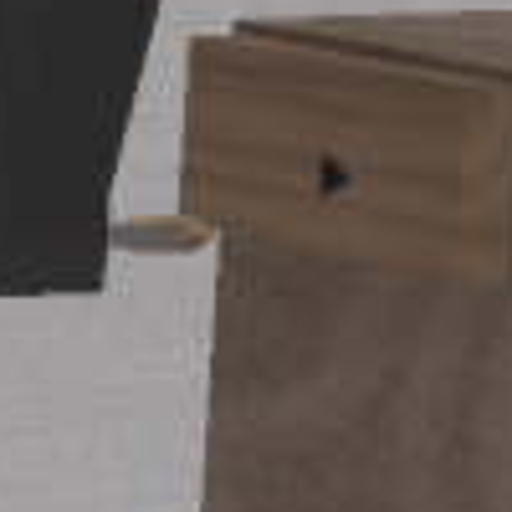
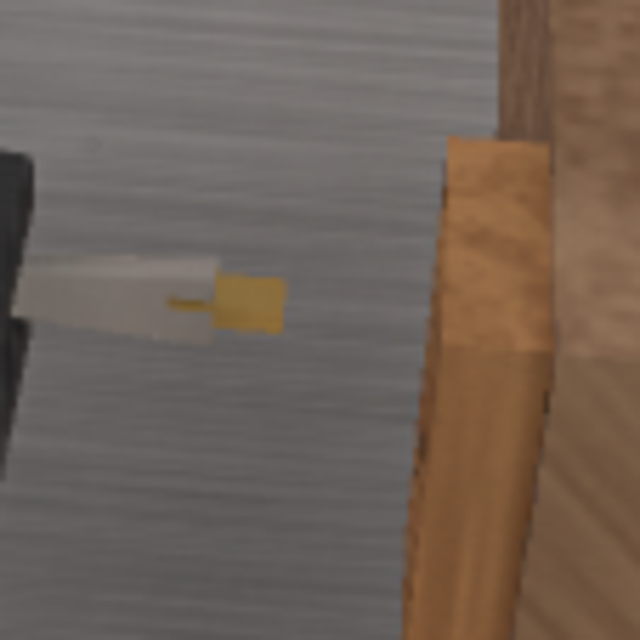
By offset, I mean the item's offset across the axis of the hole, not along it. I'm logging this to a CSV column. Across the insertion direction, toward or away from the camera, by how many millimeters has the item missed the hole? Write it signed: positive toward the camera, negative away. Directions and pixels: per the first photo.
-7

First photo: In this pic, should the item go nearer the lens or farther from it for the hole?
Nearer

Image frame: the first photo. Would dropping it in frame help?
No

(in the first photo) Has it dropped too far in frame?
Yes

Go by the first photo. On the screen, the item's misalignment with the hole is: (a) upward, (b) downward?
(b) downward
